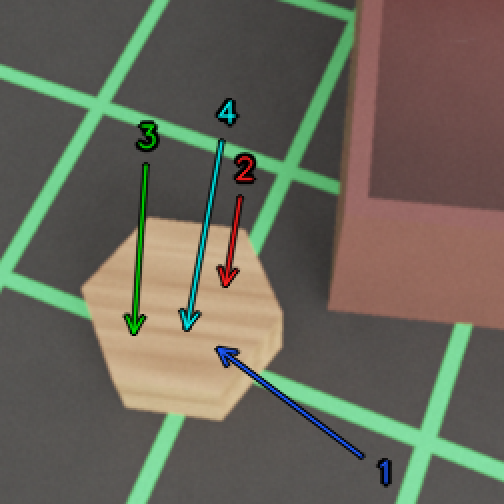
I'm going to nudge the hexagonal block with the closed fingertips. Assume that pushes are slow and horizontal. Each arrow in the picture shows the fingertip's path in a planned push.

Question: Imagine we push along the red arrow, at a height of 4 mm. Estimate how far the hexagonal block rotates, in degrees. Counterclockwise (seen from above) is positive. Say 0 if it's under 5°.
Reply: -11
